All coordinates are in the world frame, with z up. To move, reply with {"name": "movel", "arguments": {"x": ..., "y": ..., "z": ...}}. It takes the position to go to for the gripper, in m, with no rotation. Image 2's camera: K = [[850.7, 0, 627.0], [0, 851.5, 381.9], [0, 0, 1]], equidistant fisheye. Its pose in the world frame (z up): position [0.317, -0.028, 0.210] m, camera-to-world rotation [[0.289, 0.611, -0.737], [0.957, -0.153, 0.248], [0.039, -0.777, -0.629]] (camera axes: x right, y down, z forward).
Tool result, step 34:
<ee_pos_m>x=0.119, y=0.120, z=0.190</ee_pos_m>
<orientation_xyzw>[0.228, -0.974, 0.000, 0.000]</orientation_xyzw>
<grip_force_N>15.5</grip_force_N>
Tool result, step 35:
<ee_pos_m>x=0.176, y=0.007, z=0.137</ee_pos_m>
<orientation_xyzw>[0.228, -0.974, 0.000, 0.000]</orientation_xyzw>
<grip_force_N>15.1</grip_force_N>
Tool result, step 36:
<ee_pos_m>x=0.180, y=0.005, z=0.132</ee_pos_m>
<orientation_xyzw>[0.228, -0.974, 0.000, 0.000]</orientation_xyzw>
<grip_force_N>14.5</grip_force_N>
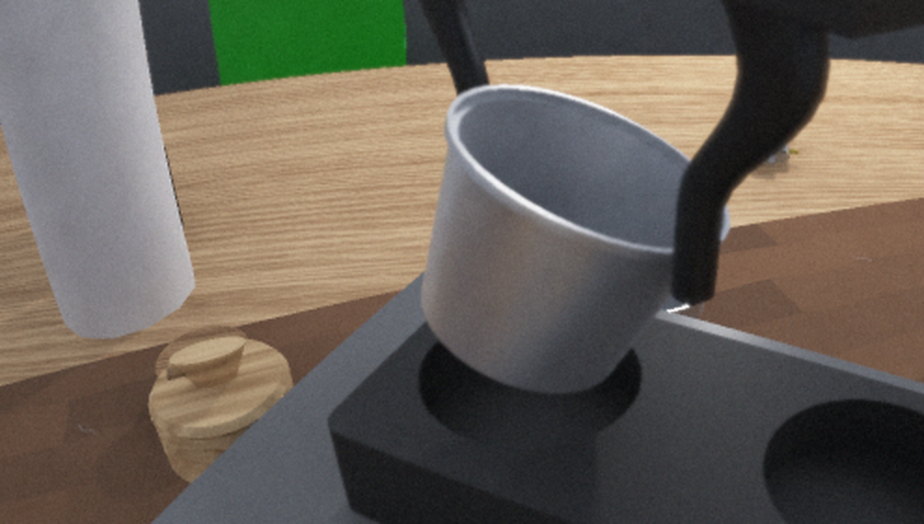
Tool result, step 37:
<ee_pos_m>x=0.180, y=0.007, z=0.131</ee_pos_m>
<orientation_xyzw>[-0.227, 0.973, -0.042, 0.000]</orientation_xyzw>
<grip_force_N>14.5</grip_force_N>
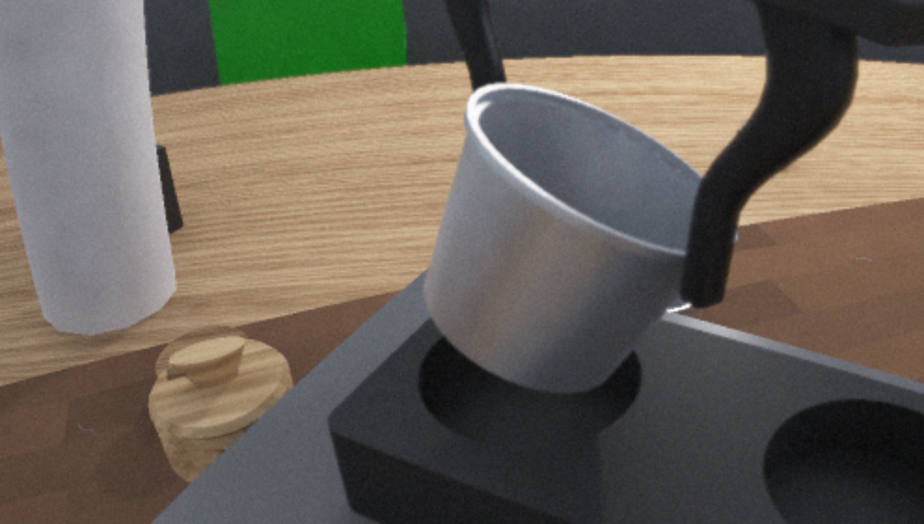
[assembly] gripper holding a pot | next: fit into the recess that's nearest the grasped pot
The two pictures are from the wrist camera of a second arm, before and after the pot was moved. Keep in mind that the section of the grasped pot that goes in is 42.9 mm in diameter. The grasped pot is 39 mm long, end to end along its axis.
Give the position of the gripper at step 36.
x=0.180, y=0.005, z=0.132
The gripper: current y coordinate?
0.007 m
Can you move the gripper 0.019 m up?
{"name": "movel", "arguments": {"x": 0.180, "y": 0.007, "z": 0.150}}
